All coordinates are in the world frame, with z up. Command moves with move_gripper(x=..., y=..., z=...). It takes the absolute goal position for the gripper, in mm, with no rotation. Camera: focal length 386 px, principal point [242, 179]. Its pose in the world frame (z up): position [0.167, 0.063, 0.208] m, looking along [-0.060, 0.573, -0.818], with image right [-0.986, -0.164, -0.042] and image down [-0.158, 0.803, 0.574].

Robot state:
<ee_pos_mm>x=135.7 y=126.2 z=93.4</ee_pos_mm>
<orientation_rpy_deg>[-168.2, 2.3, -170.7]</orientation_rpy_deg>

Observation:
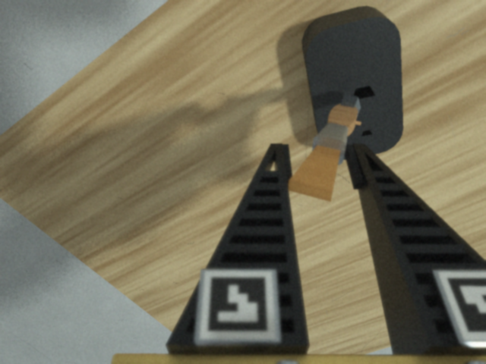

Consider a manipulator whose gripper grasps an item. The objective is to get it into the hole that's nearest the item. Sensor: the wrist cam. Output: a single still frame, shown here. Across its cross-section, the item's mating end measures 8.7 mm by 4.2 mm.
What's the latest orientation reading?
[-168.2, 2.3, -170.7]
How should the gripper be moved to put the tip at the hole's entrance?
move_gripper(x=129.7, y=125.5, z=86.3)
